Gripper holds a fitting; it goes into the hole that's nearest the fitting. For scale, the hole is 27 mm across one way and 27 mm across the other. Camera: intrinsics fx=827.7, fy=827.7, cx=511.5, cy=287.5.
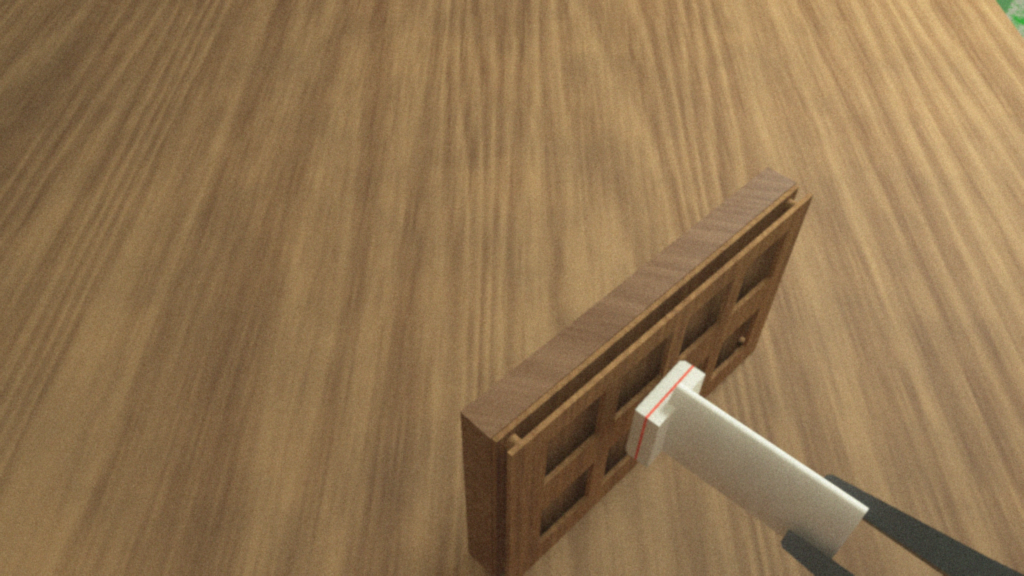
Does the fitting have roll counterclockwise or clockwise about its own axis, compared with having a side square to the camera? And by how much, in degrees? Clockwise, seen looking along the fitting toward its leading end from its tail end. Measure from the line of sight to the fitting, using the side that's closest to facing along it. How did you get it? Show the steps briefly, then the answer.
Across its leading end, its midline runs from (630, 429) to (673, 382)
Square to the camera, that would run from (631, 436) to (673, 374)
So it's rolled about 32° clockwise
Answer: 32° clockwise

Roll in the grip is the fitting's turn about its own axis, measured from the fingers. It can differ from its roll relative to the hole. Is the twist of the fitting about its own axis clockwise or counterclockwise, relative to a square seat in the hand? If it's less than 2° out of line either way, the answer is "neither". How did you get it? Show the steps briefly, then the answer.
Across its leading end, its midline runs from (630, 429) to (673, 382)
Square in the fingers, that would run from (631, 436) to (673, 374)
So it's rolled about 30° clockwise
Answer: Clockwise

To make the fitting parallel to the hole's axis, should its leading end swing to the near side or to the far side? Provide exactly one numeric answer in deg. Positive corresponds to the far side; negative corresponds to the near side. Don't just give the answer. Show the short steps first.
If it were straight, the fitting would be seen about 75° from end-on
It's seen about 78° from end-on
Its tail end leans 78 - 75 = 3° to the far side, so its leading end points to the near side
Answer: +3

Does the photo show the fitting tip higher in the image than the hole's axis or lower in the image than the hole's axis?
Lower

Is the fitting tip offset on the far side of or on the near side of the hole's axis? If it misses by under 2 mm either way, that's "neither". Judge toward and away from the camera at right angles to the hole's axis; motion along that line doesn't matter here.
Near side

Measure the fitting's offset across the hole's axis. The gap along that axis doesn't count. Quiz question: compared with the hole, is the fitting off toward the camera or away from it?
Toward it

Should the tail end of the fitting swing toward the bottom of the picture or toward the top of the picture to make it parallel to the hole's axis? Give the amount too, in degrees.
3° down

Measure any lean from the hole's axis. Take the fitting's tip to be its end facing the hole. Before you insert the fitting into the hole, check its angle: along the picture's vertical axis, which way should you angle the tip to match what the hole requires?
Up

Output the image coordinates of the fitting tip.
(652, 405)

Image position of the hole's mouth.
(643, 376)

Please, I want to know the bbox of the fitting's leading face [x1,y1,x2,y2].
[625, 361, 679, 449]

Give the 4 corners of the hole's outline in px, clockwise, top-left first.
(622, 375), (674, 330), (662, 377), (614, 421)

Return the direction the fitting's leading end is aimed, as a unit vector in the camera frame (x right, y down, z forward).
[-0.75, -0.51, 0.42]

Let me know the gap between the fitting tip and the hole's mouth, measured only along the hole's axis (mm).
9.9

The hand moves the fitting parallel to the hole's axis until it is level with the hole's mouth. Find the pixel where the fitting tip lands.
(629, 387)
